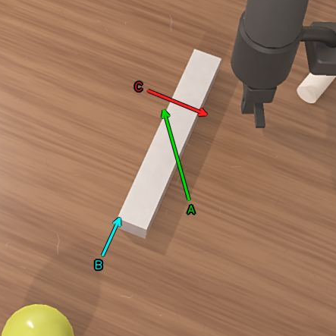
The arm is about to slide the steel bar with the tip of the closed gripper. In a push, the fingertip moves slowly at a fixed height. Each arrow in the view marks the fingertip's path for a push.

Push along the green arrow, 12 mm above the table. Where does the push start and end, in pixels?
From (188, 199) to (163, 110)

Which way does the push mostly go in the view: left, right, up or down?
up

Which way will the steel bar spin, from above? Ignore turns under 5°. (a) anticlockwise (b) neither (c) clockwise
b
